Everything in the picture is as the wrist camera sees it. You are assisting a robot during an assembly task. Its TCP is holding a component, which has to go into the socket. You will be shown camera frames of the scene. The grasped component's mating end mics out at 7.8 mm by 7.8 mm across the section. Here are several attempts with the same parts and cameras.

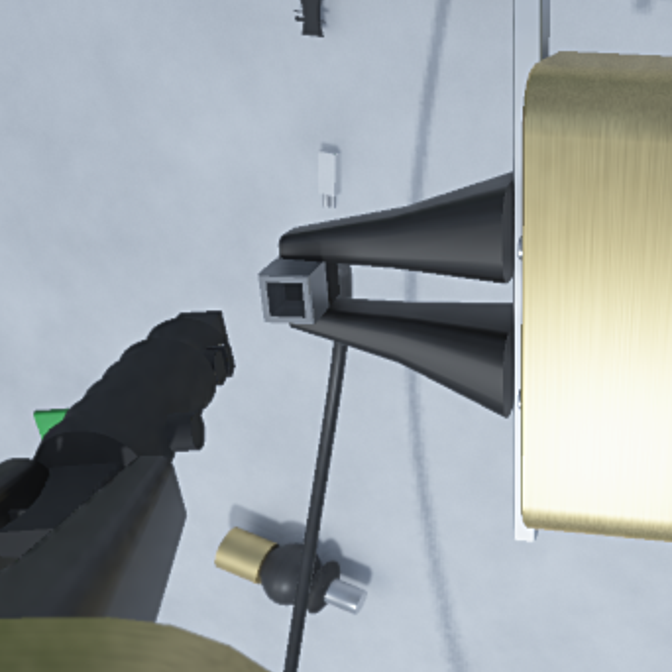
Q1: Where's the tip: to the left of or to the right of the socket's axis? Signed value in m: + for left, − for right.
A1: 0.0046
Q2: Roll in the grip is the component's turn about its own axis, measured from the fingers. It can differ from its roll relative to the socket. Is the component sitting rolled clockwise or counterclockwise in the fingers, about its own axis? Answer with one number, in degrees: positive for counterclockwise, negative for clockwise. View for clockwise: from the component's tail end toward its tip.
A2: 0
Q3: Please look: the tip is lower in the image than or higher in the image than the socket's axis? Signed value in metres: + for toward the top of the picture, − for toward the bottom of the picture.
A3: 0.0047
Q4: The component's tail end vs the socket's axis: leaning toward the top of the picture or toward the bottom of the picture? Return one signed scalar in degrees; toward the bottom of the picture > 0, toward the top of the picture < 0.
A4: 0
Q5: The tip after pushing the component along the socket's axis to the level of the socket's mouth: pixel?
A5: (262, 279)

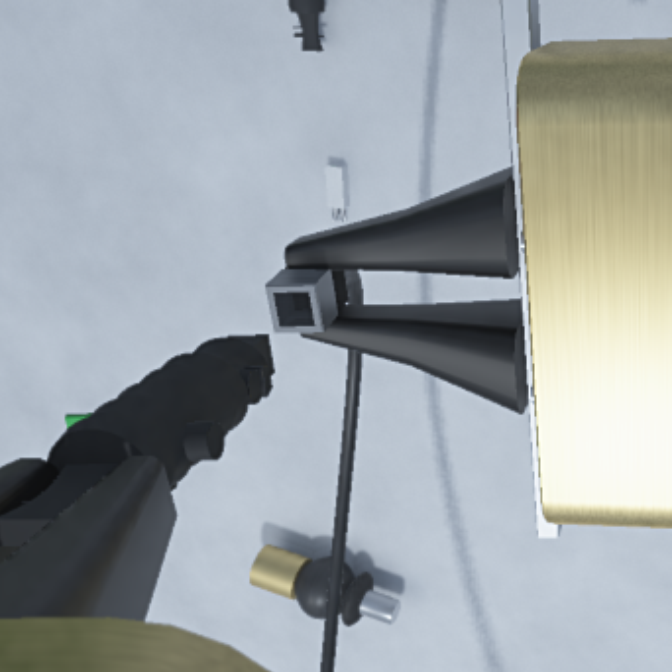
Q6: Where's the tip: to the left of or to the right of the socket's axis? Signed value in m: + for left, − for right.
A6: -0.0017
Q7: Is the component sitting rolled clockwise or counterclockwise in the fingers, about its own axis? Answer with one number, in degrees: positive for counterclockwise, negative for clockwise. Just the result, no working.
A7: 0
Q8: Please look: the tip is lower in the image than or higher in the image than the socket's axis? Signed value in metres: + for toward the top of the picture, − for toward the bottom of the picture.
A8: 0.0018
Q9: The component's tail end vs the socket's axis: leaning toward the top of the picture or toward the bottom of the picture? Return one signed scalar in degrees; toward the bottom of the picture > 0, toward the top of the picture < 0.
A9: -5
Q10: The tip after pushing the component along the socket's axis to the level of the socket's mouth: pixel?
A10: (300, 302)
